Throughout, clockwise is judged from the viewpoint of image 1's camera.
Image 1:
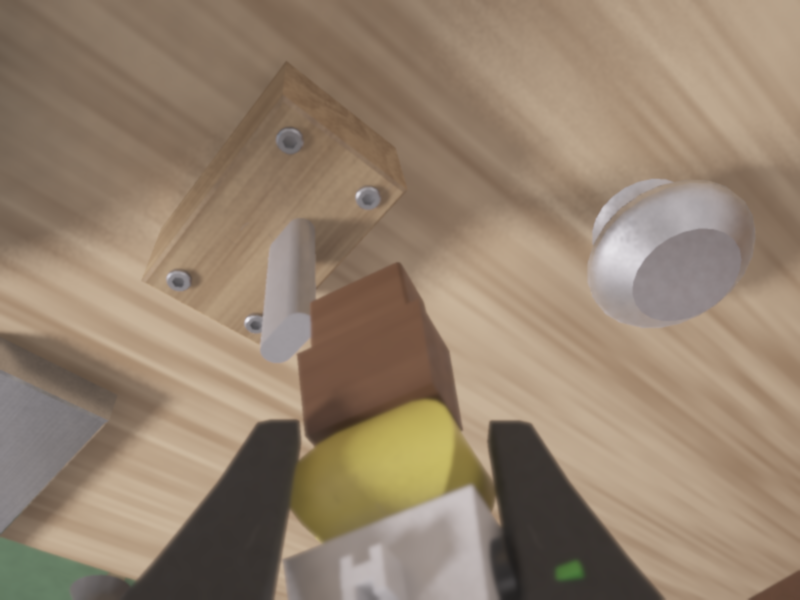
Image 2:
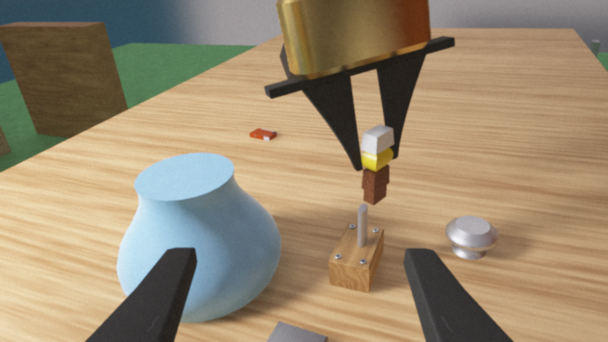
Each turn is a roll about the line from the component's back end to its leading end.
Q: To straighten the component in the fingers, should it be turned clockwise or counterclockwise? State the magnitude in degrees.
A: clockwise, 26 degrees
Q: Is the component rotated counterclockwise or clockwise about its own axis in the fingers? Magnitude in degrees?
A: counterclockwise, 26 degrees
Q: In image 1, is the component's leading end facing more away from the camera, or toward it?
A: away
